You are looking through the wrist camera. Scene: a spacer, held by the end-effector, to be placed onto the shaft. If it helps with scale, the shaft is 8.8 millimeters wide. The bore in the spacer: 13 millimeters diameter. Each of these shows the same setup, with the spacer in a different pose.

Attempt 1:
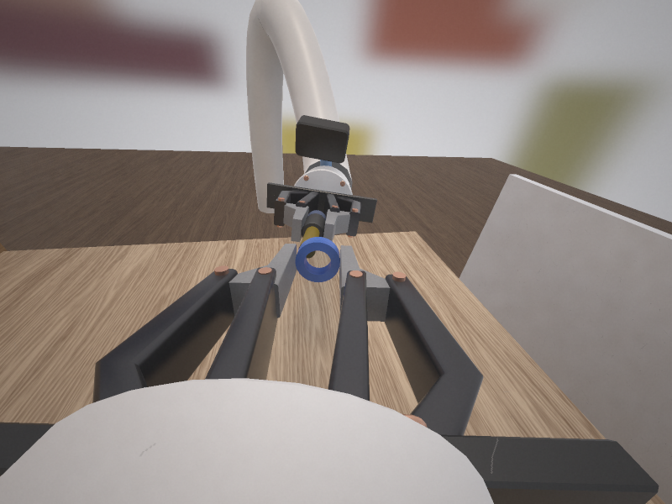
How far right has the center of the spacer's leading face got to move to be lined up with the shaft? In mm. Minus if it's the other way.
-6.6
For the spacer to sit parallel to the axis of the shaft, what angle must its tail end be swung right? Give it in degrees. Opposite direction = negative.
0
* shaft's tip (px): [307, 250]
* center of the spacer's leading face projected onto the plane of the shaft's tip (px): [319, 255]

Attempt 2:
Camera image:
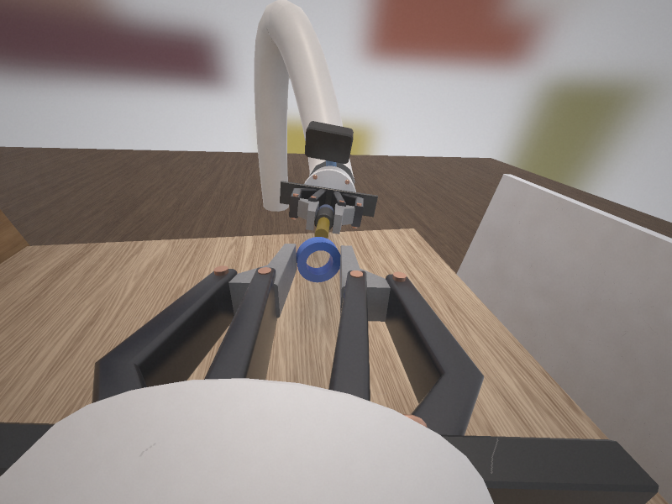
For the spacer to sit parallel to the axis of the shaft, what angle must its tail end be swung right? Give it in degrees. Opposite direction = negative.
-14
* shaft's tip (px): [321, 235]
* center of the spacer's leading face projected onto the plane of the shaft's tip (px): [321, 236]
